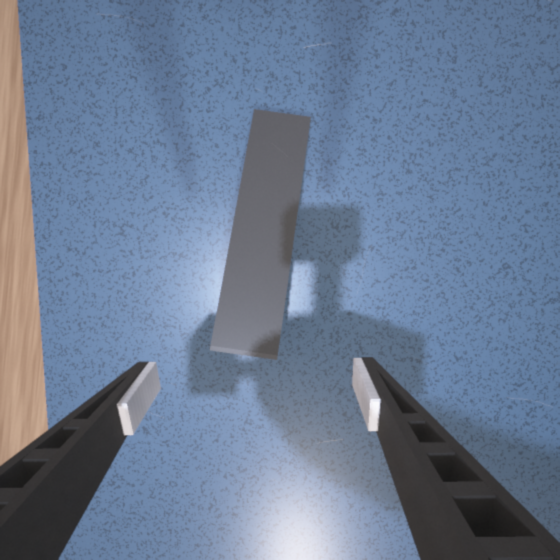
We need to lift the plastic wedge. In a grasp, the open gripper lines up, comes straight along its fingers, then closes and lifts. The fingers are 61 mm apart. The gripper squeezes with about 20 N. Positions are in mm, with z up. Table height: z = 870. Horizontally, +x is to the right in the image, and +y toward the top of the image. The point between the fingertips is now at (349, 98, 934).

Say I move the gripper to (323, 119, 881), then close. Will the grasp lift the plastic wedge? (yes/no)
no
